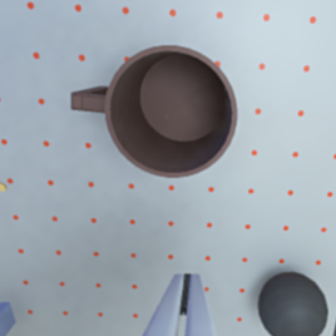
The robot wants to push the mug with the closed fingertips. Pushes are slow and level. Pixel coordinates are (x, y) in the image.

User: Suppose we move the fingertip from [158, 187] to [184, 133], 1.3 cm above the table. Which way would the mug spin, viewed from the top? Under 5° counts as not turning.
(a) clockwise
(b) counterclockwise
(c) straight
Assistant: b
